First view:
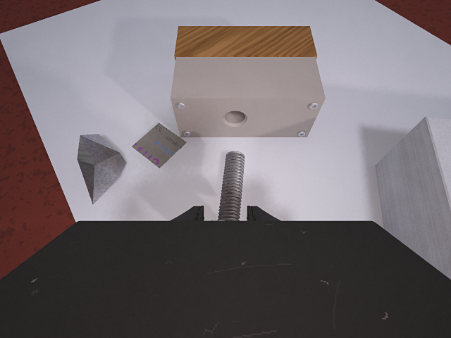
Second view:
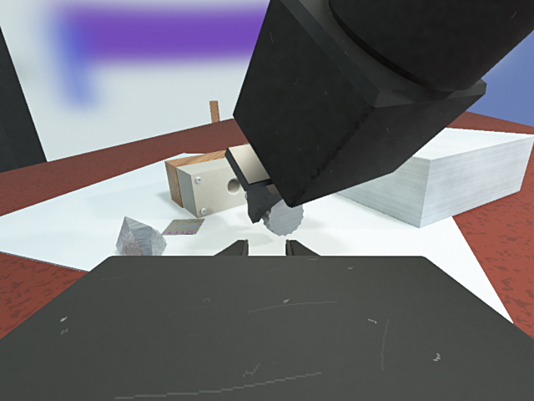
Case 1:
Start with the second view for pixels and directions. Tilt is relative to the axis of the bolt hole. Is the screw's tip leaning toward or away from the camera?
It's leaning away from the camera.
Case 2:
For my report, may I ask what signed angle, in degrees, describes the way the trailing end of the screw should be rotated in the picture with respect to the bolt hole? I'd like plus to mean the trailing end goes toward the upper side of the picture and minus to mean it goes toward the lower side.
+3.3°
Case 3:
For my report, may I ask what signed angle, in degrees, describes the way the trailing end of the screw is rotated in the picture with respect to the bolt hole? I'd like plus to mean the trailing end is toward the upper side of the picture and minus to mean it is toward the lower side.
-3.3°
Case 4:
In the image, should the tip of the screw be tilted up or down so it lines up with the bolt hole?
down
